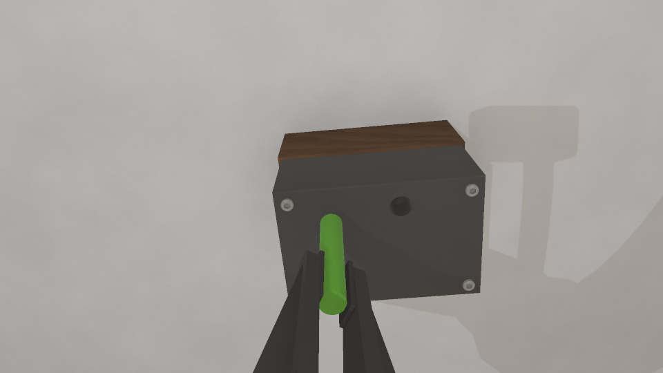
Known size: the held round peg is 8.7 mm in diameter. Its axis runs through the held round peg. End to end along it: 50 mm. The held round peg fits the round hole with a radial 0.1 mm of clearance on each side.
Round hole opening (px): (401, 206)
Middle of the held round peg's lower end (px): (331, 223)
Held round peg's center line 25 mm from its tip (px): (331, 257)
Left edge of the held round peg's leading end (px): (320, 225)
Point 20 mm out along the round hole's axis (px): (408, 230)
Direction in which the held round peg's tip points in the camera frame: [-0.01, -0.40, 0.92]
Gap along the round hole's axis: 6.5 mm
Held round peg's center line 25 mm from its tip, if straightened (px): (331, 257)
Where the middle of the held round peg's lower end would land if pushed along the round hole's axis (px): (331, 216)
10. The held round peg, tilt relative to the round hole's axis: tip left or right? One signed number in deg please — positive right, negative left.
-0.4
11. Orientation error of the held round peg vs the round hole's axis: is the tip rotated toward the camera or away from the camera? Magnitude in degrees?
Toward, 0.1°
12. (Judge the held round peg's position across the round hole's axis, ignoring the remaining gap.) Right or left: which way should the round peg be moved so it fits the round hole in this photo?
right
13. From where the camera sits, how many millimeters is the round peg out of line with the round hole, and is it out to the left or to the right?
28.7 mm, to the left
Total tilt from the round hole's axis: 0.4°
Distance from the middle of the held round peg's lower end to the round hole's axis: 28.7 mm
